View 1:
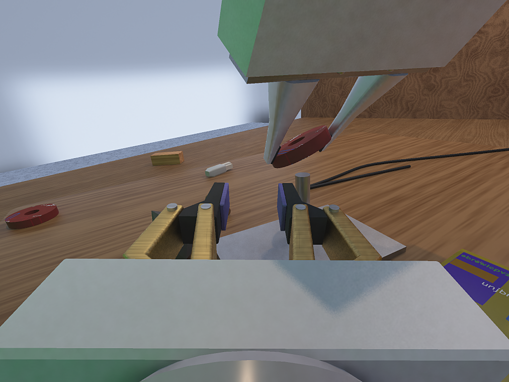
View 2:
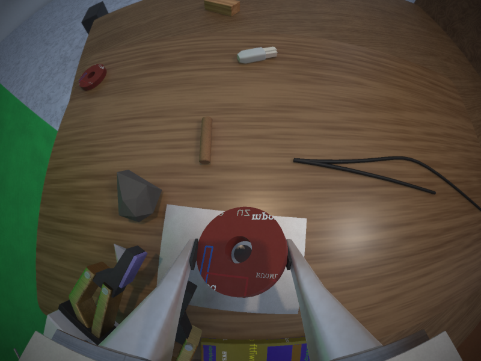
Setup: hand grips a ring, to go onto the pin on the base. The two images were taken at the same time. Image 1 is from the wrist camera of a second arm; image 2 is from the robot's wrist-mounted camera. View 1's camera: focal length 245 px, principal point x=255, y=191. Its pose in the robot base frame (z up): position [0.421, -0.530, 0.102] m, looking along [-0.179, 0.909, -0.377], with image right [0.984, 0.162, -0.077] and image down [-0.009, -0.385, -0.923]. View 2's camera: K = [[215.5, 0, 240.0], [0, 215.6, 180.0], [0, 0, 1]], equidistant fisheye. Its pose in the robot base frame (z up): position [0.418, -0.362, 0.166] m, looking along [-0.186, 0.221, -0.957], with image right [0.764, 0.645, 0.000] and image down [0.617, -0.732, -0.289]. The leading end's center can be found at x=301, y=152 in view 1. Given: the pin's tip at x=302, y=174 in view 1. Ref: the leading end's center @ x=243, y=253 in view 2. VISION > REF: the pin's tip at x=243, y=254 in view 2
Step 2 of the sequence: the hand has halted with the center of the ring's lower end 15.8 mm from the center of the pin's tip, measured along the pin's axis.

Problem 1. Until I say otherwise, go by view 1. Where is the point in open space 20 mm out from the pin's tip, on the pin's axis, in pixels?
x=302, y=146
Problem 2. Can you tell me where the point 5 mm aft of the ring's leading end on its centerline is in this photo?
x=298, y=145
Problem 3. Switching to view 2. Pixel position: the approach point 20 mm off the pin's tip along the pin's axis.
x=243, y=256
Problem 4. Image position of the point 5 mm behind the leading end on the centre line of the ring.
x=240, y=251
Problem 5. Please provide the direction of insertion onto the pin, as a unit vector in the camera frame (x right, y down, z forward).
[0.00, 0.29, 0.96]
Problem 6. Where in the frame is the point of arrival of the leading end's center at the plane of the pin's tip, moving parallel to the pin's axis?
x=243, y=252
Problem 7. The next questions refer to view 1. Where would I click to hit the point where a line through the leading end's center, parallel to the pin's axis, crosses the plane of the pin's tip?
x=301, y=174
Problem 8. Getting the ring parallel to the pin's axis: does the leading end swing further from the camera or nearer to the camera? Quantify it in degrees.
0 deg
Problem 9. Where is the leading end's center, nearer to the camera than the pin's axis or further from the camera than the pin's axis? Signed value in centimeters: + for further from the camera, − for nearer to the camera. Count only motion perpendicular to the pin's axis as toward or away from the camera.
0.07
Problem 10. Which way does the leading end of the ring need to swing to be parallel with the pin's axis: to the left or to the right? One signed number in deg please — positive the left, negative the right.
25
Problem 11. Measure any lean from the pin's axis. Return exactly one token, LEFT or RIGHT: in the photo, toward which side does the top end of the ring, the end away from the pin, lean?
LEFT
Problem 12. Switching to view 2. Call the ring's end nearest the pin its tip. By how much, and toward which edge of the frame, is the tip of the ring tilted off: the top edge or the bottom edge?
17° toward the bottom edge
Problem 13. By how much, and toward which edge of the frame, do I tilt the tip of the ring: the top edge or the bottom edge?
17° toward the top edge
